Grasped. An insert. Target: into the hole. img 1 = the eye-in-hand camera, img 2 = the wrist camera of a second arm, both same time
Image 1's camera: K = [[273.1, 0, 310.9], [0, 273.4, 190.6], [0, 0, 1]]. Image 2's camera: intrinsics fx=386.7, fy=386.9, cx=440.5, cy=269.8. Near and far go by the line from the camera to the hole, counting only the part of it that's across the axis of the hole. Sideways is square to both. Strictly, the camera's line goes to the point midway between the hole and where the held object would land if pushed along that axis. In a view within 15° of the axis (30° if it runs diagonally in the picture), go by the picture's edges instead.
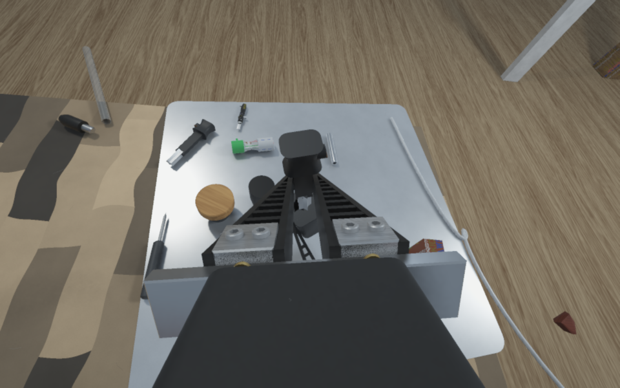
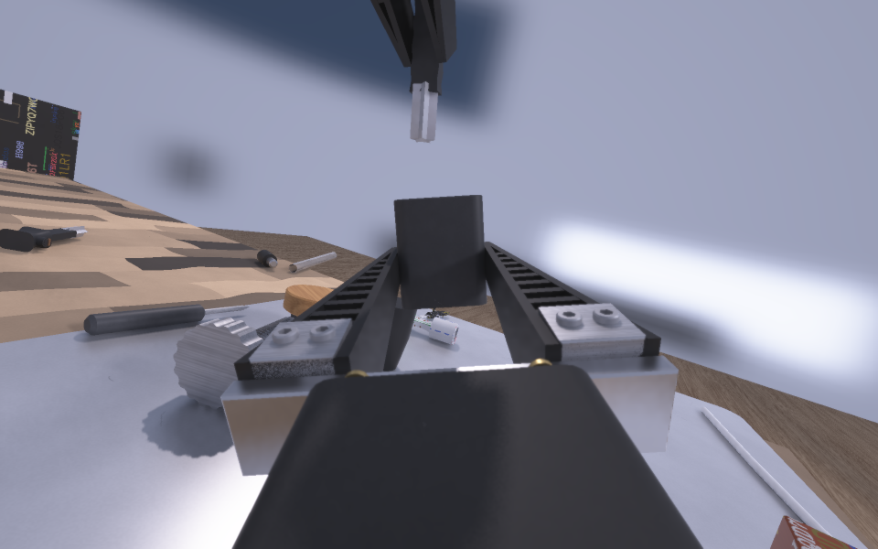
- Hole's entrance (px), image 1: [297, 204]
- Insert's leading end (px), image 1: [304, 204]
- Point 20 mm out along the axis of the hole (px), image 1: [293, 197]
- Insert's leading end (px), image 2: [422, 140]
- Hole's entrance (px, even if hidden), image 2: [419, 199]
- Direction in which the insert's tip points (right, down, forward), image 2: [-0.07, 0.99, 0.12]
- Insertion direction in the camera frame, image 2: [0.06, 0.99, 0.15]
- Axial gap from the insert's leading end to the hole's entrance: 0.0245 m
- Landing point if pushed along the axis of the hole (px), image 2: [426, 198]
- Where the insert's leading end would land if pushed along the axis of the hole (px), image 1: [307, 213]
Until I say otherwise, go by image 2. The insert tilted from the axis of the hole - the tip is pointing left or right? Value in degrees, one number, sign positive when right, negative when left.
-8
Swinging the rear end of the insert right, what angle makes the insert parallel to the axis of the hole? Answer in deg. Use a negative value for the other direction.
-8
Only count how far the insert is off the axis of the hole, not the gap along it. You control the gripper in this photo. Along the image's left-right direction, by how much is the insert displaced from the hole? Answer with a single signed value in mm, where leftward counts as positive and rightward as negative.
-3.3 mm
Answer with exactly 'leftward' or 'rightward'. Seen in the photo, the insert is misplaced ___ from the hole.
rightward
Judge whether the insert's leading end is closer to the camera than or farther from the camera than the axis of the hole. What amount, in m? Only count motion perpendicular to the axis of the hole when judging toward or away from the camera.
Closer, 0.0119 m
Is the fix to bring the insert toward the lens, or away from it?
Away from the lens, 11.9 mm.
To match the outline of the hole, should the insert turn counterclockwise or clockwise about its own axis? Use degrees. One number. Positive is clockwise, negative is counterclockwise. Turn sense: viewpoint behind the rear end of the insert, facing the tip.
-19
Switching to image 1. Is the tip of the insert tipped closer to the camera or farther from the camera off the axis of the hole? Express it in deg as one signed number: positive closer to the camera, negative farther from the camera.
2
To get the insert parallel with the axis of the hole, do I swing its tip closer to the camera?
No
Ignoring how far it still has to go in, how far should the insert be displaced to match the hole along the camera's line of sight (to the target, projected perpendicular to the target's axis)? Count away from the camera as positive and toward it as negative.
+11.3 mm
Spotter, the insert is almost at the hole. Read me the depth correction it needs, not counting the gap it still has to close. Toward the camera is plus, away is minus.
-11.3 mm
